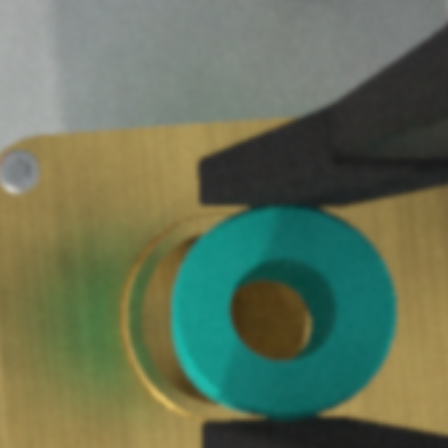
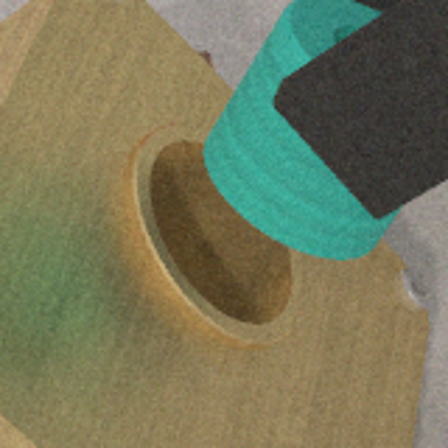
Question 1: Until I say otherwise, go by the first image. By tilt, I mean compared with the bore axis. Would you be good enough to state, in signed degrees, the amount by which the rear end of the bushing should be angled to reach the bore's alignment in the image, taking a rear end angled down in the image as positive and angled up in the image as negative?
+4.6°
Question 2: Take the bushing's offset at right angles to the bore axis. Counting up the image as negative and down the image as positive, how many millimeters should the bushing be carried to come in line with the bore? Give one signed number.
-0.9 mm
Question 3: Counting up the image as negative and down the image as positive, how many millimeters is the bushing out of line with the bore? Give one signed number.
+0.9 mm
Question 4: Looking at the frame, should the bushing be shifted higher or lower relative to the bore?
Higher
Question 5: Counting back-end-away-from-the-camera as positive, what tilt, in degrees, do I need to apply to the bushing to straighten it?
21.5 degrees
